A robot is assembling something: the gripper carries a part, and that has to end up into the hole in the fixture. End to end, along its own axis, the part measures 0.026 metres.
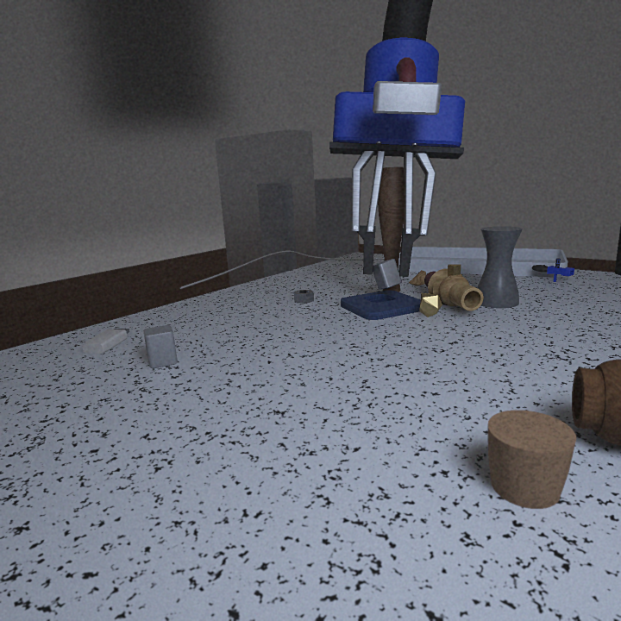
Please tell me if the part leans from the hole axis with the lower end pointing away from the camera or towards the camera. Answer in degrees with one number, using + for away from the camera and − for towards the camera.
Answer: -8
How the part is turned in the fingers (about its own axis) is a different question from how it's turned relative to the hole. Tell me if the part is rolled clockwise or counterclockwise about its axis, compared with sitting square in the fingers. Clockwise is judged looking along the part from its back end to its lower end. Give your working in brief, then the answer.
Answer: Across its lower end, its midline runs from (383, 289) to (397, 283)
Square in the fingers, that would run from (381, 289) to (399, 283)
So it's rolled about 27° counterclockwise
=> counterclockwise
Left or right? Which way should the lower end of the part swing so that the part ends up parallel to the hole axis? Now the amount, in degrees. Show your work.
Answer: Lower end at (390, 286)
20 mm back along its center line: (384, 267)
If it were straight, that would be at (390, 266)
The difference has a component of 6.0 px left
At about 1.0 px/mm, that's 6.0 / 1.0 = 6.0 mm
Its back end leans asin(6.0 / 20) = 17° that way, so its lower end points right
=> left, 17°
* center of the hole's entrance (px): (379, 298)
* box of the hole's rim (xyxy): [360, 293, 398, 303]
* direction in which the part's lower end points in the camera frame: [0.33, 0.94, 0.11]
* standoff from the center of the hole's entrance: 9.9 mm
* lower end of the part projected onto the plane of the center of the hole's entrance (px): (390, 295)
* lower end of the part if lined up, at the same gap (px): (379, 288)
